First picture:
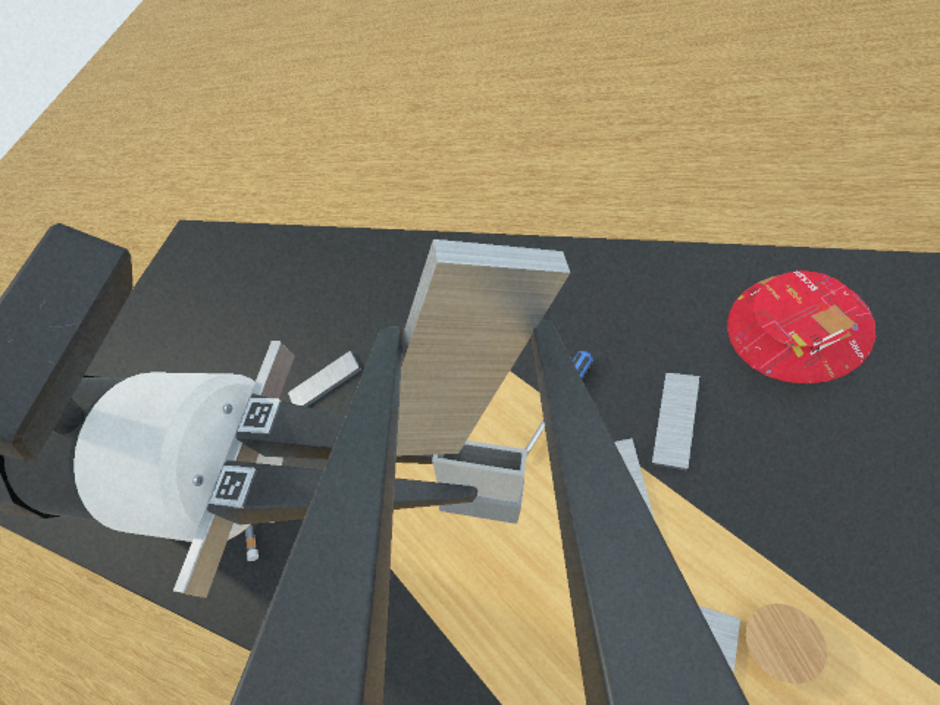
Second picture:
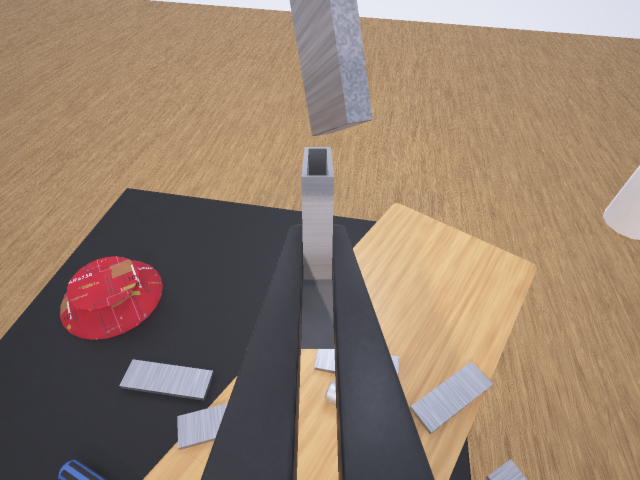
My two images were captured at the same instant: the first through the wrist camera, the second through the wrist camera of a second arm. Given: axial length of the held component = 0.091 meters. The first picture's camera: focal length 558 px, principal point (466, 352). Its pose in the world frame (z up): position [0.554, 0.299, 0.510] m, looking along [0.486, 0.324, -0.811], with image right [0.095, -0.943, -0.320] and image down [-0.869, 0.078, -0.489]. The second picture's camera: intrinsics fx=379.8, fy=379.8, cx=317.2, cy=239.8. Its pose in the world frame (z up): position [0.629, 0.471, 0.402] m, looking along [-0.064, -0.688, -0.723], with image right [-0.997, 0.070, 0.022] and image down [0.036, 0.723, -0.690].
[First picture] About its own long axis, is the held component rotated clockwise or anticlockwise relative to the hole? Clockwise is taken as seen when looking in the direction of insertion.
Anticlockwise
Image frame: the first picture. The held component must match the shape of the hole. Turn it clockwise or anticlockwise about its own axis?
Clockwise
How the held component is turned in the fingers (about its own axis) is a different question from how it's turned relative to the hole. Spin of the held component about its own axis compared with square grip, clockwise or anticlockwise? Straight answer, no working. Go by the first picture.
Anticlockwise
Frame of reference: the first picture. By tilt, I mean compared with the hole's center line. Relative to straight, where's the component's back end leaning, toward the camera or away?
It's leaning away from the camera.
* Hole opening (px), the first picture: (479, 455)
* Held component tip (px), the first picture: (414, 446)
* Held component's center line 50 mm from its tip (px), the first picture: (453, 364)
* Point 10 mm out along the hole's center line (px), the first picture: (479, 445)
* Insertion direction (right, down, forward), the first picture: [0.02, 0.49, 0.87]
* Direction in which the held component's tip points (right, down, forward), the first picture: [-0.28, 0.57, 0.77]
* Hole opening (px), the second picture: (317, 160)
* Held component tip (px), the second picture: (338, 129)
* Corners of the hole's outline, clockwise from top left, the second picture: (308, 148), (326, 148), (328, 175), (306, 175)
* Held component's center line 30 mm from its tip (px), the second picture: (320, 7)
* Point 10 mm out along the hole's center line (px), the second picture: (317, 130)
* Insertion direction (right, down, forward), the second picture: [0.00, 0.87, 0.49]
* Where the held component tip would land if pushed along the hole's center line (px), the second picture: (337, 182)
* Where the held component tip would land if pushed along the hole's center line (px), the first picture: (419, 461)
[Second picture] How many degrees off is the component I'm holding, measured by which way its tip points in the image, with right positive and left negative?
10°
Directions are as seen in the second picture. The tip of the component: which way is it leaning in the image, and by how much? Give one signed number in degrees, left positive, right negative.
-10°
